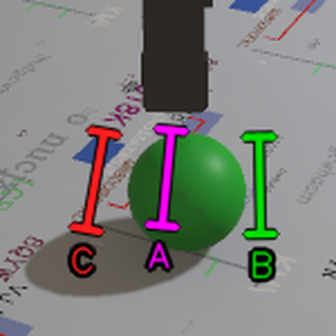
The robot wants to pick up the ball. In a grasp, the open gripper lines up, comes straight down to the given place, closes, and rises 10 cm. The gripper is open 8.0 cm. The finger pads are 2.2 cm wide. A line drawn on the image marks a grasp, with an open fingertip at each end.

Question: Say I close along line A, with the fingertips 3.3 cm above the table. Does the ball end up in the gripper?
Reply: Yes.
